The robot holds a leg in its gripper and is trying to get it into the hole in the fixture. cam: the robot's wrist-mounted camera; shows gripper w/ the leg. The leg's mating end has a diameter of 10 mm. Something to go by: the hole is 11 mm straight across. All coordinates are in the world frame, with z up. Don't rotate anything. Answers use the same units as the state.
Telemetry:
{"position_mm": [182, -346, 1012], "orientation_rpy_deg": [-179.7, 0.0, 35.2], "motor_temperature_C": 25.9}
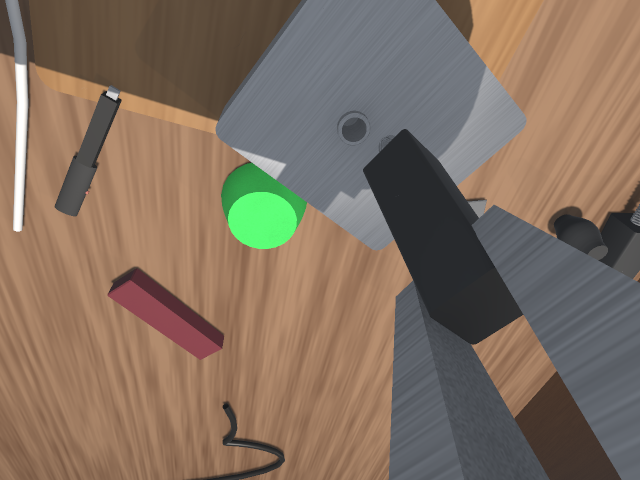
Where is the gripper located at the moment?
[182, -346, 1012]
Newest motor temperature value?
25.9 C
